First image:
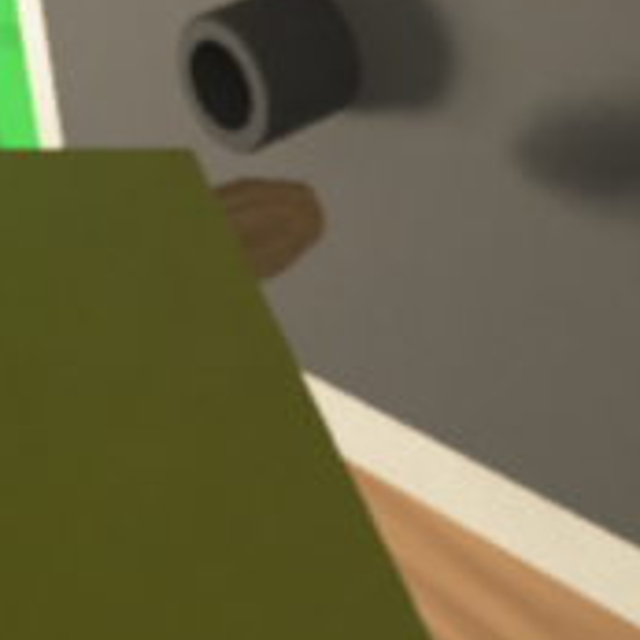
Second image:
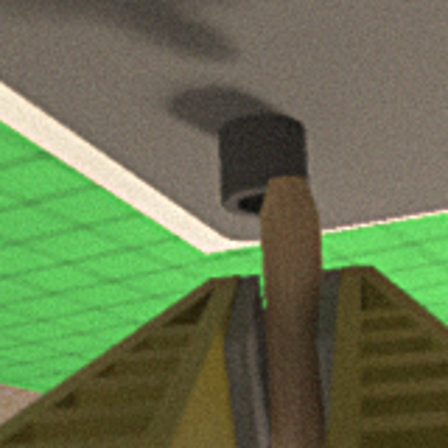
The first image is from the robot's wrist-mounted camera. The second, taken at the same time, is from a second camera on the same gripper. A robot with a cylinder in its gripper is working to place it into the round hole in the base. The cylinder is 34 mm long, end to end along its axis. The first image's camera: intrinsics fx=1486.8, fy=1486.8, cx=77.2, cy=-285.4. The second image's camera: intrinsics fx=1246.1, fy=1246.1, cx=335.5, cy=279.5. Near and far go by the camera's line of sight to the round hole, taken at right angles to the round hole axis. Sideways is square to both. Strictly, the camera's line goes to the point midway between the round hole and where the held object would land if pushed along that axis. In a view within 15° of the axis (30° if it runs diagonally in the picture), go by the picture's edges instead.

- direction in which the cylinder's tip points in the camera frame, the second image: [-0.06, -0.99, 0.12]
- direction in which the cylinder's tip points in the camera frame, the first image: [0.89, -0.13, 0.43]
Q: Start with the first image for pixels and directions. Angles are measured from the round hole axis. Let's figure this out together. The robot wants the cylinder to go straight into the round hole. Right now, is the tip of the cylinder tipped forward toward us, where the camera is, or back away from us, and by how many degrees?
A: Forward toward us, 6 degrees.
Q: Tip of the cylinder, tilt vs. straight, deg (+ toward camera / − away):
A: 6°
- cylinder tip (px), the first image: [307, 210]
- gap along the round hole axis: 1.7 mm
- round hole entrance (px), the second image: [265, 203]
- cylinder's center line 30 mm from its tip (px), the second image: [301, 420]
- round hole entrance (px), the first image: [220, 85]
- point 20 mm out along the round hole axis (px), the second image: [272, 347]
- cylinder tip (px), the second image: [287, 180]
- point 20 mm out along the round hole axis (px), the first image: [23, 170]
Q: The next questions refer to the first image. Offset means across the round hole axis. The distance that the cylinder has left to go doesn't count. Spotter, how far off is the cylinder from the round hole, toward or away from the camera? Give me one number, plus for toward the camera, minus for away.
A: +5.9 mm
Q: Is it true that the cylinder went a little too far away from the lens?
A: No
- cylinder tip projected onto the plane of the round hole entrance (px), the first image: [322, 202]
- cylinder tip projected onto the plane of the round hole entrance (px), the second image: [287, 167]
